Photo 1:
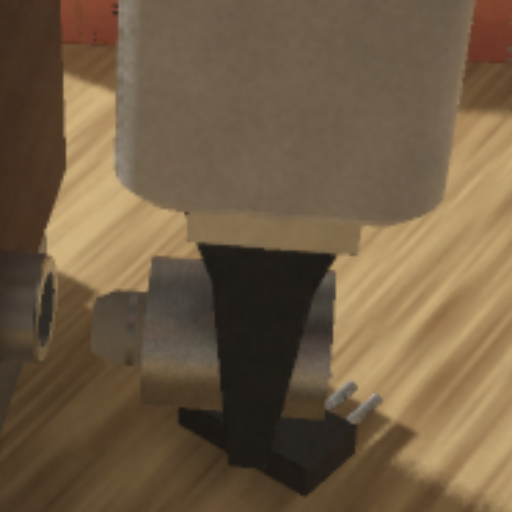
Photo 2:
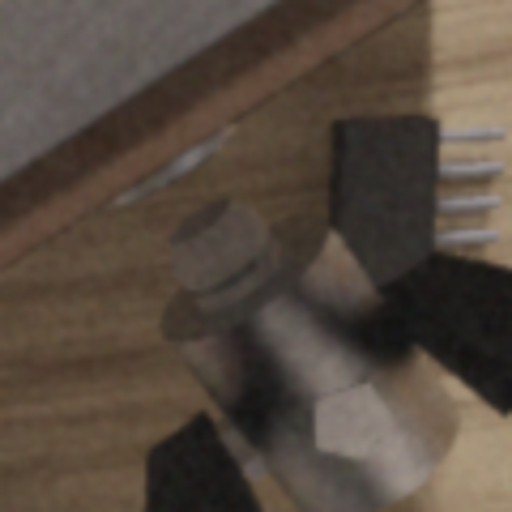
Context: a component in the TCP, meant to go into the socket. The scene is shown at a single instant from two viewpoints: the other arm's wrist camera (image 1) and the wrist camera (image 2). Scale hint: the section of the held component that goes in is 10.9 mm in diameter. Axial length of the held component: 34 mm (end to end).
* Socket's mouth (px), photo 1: [46, 309]
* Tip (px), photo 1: [93, 324]
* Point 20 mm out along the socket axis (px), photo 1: [182, 323]
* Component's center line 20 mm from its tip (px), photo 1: [231, 336]
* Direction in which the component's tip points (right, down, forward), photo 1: [-0.99, -0.08, 0.13]
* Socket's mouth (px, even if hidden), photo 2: [170, 167]
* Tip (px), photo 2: [199, 221]
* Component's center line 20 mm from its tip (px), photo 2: [301, 358]
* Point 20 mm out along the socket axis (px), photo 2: [266, 320]
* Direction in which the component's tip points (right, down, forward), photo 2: [-0.61, -0.76, -0.21]
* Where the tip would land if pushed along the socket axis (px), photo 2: [165, 166]
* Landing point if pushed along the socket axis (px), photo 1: [46, 319]
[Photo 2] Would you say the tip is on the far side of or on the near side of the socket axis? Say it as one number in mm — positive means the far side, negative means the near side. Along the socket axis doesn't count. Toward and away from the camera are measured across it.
1.7
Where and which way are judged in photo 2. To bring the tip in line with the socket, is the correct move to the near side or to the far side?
Near side
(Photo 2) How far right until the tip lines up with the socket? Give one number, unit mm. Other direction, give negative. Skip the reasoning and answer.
0.4
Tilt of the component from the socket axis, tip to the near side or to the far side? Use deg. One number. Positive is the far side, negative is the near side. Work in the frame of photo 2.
-2
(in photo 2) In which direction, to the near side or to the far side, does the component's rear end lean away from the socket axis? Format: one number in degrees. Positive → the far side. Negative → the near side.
2
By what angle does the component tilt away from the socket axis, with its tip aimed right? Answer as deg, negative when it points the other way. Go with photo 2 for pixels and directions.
-4
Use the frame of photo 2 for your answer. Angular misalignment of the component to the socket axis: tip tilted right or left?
Left
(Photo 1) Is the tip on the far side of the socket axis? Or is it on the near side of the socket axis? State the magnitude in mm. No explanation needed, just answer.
0.8 mm to the far side
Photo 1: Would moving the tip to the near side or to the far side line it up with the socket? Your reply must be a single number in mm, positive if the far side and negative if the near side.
-0.8
